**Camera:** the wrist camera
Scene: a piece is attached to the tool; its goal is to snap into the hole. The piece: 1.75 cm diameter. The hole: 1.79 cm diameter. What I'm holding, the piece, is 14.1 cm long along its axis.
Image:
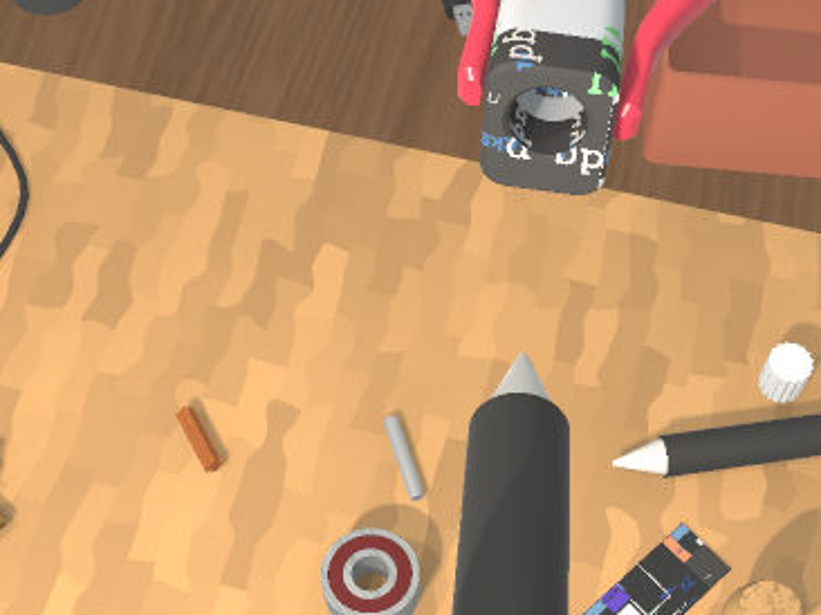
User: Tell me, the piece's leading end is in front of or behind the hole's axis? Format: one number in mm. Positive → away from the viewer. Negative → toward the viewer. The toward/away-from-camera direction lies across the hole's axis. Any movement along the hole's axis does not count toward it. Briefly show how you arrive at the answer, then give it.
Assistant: Leading end at [523, 356], hole at [547, 125]
Gap along the axis ≈ 76.4 mm
Pushed straight in, it lands at [553, 100]
Its miss has a component of 25.4 px toward the viewer
Scale that way ≈ 3.81 px/mm
Offset = 25.4 / 3.81 = 6.7 mm
Final answer: -6.7
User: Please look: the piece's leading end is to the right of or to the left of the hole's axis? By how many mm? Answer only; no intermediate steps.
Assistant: 0.8 mm right
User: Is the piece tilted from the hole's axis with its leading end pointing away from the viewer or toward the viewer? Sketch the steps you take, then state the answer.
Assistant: If it were straight, the piece would be seen about 47° from end-on
It's seen about 38° from end-on
Its tail end leans 47 - 38 = 9° toward the viewer, so its leading end points away from the viewer
Final answer: away
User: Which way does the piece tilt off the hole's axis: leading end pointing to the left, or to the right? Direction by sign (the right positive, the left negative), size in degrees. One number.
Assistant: -2
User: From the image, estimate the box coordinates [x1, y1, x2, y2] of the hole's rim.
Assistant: [507, 90, 587, 157]
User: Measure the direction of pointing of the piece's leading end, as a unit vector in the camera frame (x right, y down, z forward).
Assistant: [0.02, -0.71, 0.71]
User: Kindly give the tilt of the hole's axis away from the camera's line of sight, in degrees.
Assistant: 37
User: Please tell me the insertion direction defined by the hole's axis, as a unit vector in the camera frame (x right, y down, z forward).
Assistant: [0.07, -0.80, 0.59]
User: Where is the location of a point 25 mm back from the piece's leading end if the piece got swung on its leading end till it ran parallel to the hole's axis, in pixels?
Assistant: [510, 462]
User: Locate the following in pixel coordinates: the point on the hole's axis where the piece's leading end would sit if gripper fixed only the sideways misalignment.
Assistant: [516, 380]
